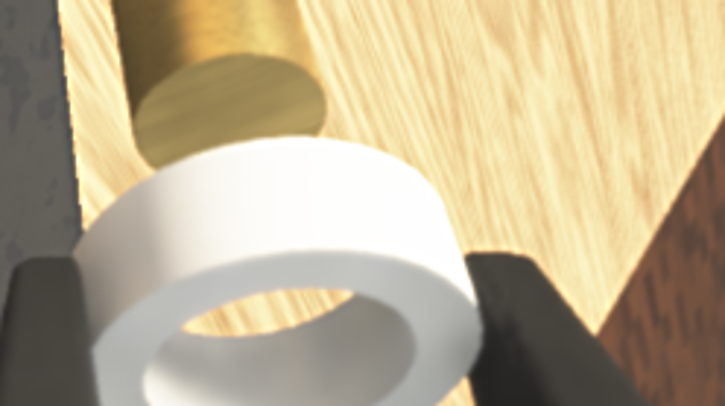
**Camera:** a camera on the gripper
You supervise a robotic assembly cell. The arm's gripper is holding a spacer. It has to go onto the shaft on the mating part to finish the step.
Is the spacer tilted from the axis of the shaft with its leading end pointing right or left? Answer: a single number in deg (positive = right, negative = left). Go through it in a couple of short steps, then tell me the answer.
Leading end at [254, 262]
10 mm back along its center line: [281, 375]
If it were straight, that would be at [280, 375]
The difference has a component of 0.7 px right
At about 14.41 px/mm, that's 0.7 / 14.41 = 0.0 mm
Its rear end leans asin(0.0 / 10) = 0° that way
Final answer: 0
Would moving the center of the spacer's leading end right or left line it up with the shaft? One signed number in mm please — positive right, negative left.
+0.5
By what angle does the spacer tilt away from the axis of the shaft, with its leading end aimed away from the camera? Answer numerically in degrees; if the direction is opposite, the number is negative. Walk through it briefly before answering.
If it were straight, the spacer would be seen about 54° from end-on
It's seen about 54° from end-on
Its rear end leans 54 - 54 = 0°
Final answer: 0
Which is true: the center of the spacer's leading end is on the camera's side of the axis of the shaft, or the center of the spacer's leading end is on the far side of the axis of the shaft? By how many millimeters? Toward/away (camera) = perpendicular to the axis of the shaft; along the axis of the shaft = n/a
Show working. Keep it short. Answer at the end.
Leading end at [254, 262], shaft at [229, 122]
Gap along the axis ≈ 12.3 mm
Pushed straight on, it lands at [227, 141]
Its miss has a component of 17.2 px away from the camera
Scale that way ≈ 8.23 px/mm
Offset = 17.2 / 8.23 = 2.1 mm
Final answer: Far side, 2.1 mm
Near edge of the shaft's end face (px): [214, 56]
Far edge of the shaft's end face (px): [243, 182]
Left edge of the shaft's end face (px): [134, 144]
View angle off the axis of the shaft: 49 deg
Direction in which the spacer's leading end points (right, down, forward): [-0.06, -0.74, 0.67]
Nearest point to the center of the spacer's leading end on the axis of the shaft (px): [257, 244]
